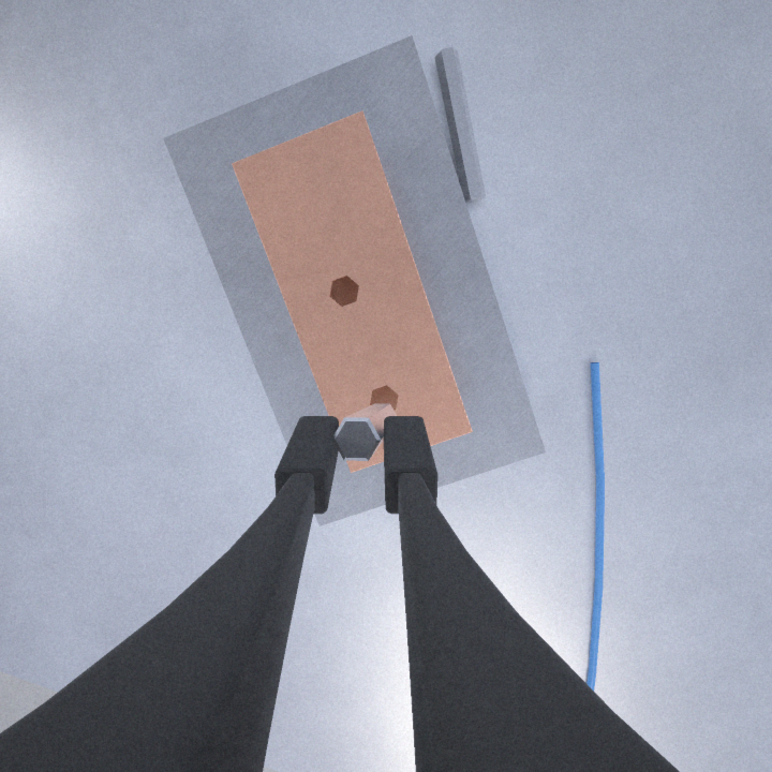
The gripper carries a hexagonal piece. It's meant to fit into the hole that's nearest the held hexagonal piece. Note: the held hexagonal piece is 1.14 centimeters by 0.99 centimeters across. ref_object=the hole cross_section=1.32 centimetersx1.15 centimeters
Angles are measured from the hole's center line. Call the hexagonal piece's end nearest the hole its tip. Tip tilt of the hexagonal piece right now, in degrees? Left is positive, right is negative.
-4°

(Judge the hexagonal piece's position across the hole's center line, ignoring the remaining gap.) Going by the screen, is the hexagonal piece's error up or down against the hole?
The error is up on the screen.

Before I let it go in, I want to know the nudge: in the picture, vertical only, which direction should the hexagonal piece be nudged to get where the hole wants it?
Down

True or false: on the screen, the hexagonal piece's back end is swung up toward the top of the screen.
True

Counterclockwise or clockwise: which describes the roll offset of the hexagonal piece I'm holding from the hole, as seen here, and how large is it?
Clockwise, 20°.

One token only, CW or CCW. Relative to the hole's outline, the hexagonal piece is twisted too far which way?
CW
